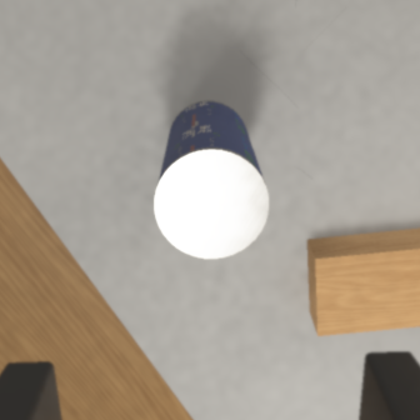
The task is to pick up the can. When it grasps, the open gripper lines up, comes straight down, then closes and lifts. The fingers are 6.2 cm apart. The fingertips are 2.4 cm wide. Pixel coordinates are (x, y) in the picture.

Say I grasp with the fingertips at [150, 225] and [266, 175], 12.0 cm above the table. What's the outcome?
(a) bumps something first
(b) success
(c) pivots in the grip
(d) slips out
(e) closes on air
b
